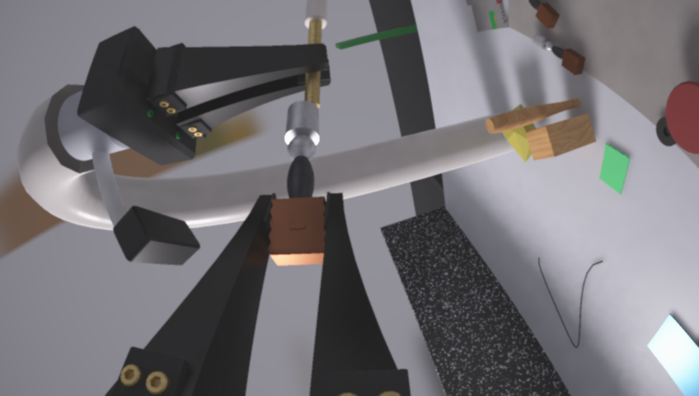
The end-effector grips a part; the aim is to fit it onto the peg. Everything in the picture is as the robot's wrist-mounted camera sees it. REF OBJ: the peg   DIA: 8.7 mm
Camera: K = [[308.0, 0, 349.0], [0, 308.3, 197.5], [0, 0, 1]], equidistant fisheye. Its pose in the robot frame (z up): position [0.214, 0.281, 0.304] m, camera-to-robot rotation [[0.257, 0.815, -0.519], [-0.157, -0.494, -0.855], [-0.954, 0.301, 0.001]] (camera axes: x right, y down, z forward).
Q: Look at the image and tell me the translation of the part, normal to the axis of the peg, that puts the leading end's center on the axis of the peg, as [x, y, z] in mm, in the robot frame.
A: [0.8, -1.5, -4.2]
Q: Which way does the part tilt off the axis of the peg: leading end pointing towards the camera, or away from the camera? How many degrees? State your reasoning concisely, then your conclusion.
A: If it were straight, the part would be seen about 61° from end-on
It's seen about 44° from end-on
Its tail end leans 61 - 44 = 17° towards the camera, so its leading end points away from the camera
Answer: 17 degrees away
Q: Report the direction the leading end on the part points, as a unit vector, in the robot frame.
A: [-0.98, 0.02, -0.20]
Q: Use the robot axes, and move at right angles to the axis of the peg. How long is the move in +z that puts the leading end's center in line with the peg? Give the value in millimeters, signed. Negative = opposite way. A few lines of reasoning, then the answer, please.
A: Move right ≈ 4.6 mm, along [0.19, -0.28, -0.94]
Move away from the camera ≈ 0.3 mm, along [-0.35, -0.91, 0.20]
z: 4.6 × -0.94 + 0.3 × 0.2 = -4.3 mm
Answer: -4.3
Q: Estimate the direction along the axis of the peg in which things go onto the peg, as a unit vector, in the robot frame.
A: [-0.92, 0.29, -0.27]
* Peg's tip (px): [311, 105]
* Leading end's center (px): [303, 111]
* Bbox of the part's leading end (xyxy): [287, 100, 319, 122]
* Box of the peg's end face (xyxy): [304, 102, 319, 109]
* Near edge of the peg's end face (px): [312, 102]
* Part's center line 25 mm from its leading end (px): [301, 146]
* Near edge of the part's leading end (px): [303, 100]
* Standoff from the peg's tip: 4.0 mm
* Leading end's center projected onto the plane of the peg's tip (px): [303, 105]
